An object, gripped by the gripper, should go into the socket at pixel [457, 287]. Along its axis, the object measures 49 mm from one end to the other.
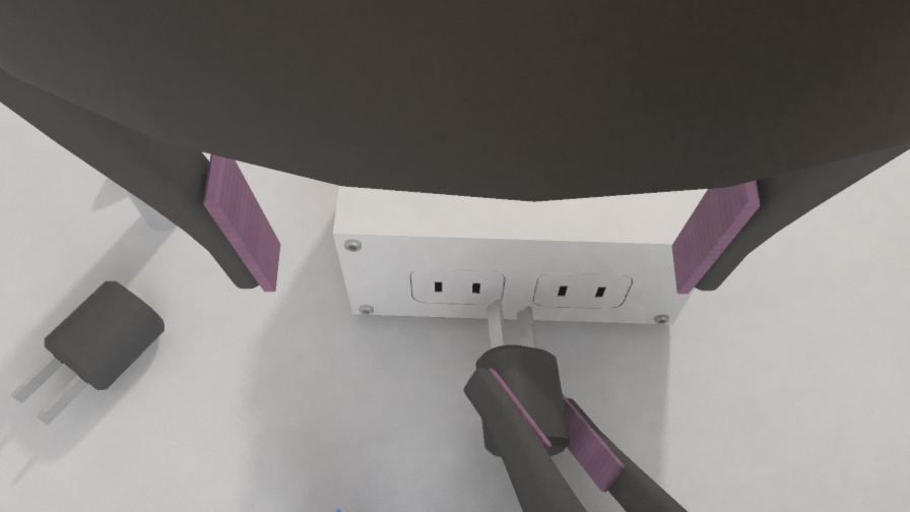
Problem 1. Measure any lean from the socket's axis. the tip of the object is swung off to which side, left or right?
left
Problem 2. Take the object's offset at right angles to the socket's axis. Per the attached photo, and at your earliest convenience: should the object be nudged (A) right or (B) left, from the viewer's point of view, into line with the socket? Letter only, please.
B
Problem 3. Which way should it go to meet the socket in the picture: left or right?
Left
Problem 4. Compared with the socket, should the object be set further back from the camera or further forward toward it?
Further forward
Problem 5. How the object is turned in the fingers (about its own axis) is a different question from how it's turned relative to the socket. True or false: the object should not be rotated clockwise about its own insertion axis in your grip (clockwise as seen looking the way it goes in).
False
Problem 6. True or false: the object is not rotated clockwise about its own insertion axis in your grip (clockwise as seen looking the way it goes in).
True
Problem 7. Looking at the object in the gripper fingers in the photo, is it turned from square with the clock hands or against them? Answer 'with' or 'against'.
against
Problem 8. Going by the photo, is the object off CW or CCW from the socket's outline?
It's off 33° CW.
